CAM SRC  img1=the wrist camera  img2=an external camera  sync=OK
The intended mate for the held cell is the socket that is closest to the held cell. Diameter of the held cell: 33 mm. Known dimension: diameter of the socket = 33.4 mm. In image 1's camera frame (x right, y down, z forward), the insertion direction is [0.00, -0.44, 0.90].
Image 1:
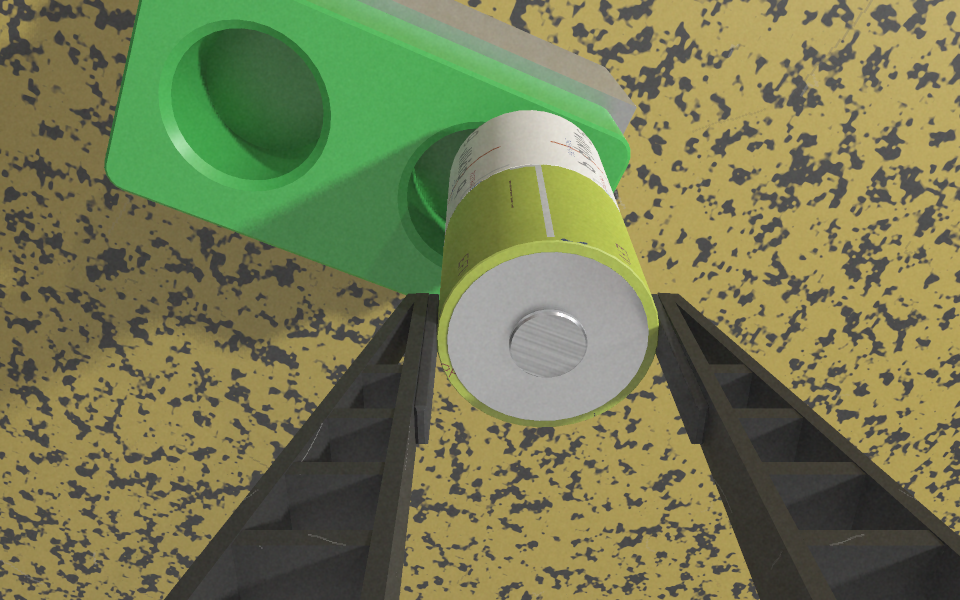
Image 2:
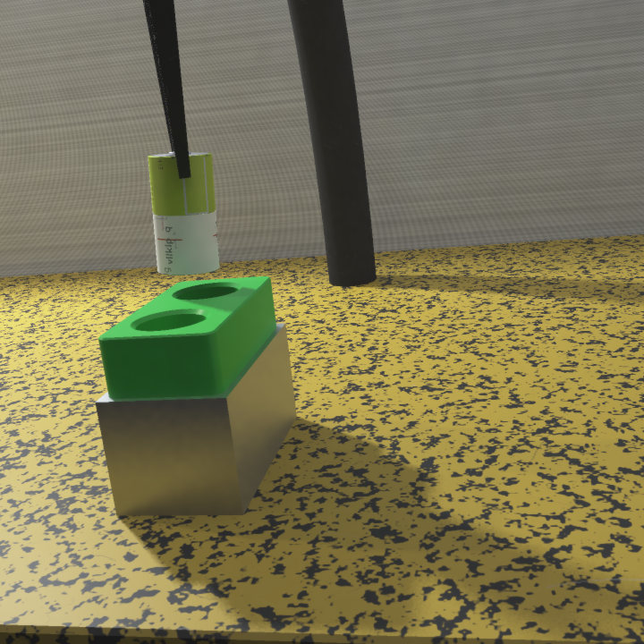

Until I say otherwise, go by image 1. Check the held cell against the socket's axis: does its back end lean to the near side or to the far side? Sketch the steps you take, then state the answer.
Tip at [526, 185]
50 mm back along its center line: [542, 304]
If it were straight, that would be at [542, 284]
The difference has a component of 20.1 px to the far side
At about 5.66 px/mm, that's 20.1 / 5.66 = 3.6 mm
Its back end leans asin(3.6 / 50) = 4° that way, so its tip points to the near side
So: Far side

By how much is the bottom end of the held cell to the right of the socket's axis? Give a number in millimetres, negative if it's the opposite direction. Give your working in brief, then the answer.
Tip at [526, 185], socket at [478, 202]
Gap along the axis ≈ 10.7 mm
Pushed straight in, it lands at [523, 170]
Its miss has a component of 47.4 px right
Scale that way ≈ 4.38 px/mm
Offset = 47.4 / 4.38 = 10.8 mm
So: +10.8

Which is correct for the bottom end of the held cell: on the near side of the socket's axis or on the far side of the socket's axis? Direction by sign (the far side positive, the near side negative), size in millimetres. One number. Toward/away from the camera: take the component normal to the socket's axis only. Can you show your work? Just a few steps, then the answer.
Image 1: tip at [526, 185], socket at [478, 202]
Image 2: tip at [188, 269], socket at [207, 290]
Let g be the gap along the axis, d the offset away from image 1's camera, and s the offset to the right in image 1
s ≈ 10.8 mm
In image 1 it looks -3.7 mm out along the axis: 0.33 g + 0.94 d - 0.08 s = -3.7
In image 2 it looks 12.5 mm out along the axis: 0.98 g + 0.03 d + 0.21 s = 12.5
Solving: g = 10.6 mm, d = -6.8 mm
So: -6.8
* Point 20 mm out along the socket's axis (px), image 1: [478, 234]
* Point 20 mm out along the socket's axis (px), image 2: [201, 253]
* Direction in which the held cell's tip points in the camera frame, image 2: [0.03, 0.97, 0.25]
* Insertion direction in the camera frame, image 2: [0.10, 0.96, 0.26]
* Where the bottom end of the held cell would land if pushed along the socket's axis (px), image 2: [191, 288]

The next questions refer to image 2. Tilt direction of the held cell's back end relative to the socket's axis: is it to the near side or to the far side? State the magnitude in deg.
0 degrees
